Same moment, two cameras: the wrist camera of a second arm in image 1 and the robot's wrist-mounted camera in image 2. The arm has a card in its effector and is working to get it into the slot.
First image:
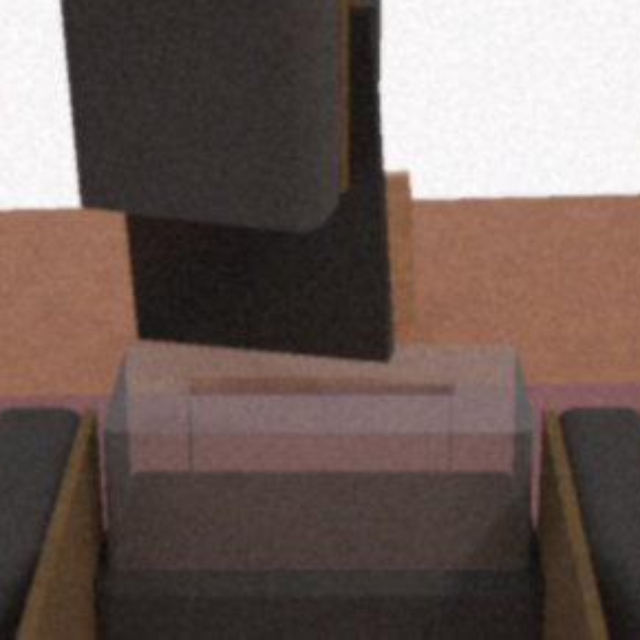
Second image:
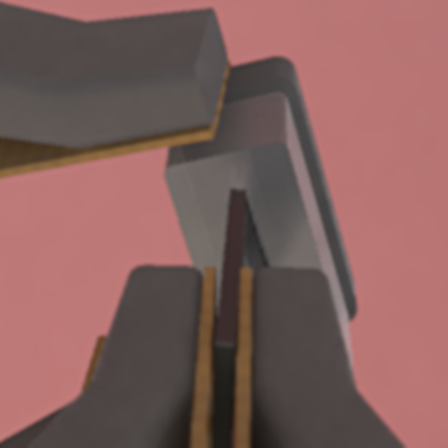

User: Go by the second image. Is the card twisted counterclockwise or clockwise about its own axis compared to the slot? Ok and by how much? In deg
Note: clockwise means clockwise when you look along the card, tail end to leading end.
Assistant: clockwise, 17°
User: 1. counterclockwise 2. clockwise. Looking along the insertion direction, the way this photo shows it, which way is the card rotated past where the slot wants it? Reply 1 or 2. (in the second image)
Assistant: 2
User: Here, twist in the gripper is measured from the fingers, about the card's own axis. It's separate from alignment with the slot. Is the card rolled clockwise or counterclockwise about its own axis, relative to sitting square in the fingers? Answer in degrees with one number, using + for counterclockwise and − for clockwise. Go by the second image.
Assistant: -1
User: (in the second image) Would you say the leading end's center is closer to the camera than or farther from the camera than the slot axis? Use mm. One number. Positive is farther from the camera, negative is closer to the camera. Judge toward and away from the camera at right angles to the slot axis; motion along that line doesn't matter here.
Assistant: -4
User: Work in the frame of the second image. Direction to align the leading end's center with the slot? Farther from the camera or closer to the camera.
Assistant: farther
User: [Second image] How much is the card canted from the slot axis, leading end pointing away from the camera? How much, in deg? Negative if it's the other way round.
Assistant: 3
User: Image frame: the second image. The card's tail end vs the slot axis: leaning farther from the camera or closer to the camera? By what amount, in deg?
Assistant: closer, 3°
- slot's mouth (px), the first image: [319, 386]
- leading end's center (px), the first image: [263, 347]
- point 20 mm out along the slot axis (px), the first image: [318, 183]
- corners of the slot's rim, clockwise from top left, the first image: [189, 379], [450, 379], [451, 392], [187, 392]
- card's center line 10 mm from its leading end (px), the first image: [255, 245]
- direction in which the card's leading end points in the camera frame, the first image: [0.06, 0.96, 0.27]
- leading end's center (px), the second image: [235, 274]
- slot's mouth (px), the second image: [261, 280]
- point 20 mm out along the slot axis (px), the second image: [261, 383]
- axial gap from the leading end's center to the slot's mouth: 5 mm
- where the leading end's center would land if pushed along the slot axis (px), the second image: [236, 251]
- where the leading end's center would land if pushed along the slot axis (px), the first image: [264, 397]
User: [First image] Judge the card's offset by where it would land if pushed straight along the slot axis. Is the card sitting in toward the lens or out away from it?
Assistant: in
